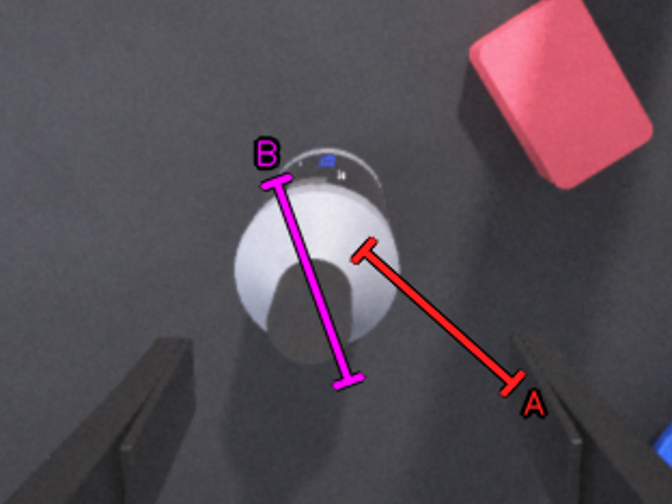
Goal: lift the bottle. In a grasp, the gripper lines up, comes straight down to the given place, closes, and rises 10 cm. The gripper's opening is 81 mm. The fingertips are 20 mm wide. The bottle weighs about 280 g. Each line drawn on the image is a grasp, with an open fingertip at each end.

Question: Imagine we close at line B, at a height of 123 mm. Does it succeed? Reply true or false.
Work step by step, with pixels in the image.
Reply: Open fingertips: (276, 181) and (348, 381)
Way in: clear.
The fingers overlap it by 24 mm from their tips.
Width at the pads: 28 mm
Once gripped, the pads press on it about 20° from head-on.
Weight: about 280 g
Center of mass: (322, 237), 1 mm horizontally from the middle of where it's gripped
The pads can hold that.
Answer: true
